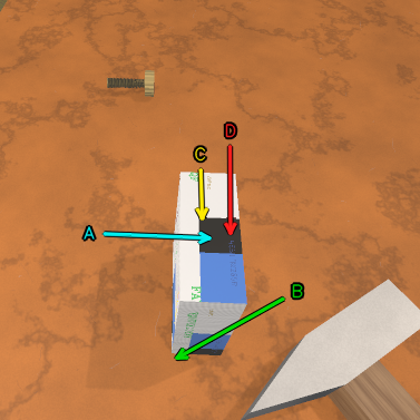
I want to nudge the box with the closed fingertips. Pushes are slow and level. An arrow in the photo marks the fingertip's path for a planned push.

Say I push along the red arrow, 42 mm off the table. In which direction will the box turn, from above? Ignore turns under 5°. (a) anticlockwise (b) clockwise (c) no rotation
b
